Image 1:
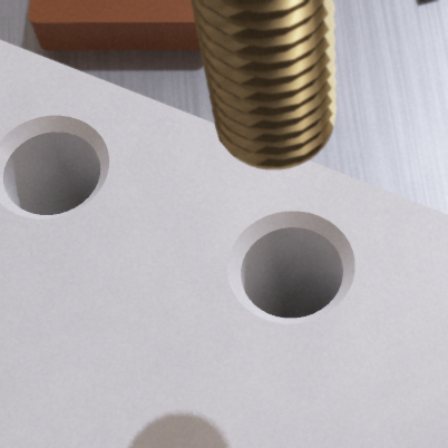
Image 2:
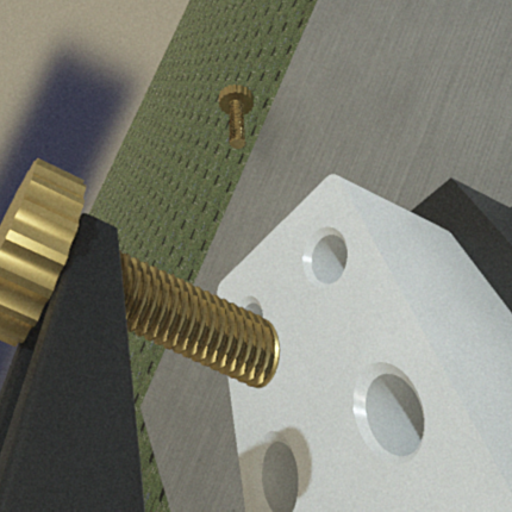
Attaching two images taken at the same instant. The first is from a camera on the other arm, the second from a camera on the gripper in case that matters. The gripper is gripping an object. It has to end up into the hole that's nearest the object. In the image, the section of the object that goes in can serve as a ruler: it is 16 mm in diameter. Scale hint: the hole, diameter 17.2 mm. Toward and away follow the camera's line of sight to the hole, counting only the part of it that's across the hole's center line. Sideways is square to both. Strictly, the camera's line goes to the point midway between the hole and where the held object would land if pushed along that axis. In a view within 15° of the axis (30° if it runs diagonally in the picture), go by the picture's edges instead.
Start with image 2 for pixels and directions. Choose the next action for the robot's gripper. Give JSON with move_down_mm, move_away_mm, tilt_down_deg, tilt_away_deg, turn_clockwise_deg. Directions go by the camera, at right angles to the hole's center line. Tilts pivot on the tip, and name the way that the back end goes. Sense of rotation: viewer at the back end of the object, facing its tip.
{"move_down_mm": 0.1, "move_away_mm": 0.0, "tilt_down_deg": 0, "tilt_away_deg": 0, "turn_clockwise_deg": 0}

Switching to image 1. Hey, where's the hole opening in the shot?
(291, 266)

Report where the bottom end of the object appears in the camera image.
(275, 122)

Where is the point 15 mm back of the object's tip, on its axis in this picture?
(267, 41)

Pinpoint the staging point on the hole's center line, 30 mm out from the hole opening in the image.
(279, 158)

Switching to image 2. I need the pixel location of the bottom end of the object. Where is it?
(260, 352)

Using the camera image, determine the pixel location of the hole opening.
(386, 409)

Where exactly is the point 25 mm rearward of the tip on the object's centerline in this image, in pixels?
(174, 312)

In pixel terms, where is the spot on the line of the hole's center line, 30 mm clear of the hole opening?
(287, 365)

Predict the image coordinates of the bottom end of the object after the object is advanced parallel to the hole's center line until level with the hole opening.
(386, 409)

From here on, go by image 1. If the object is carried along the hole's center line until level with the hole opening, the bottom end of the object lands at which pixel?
(291, 265)
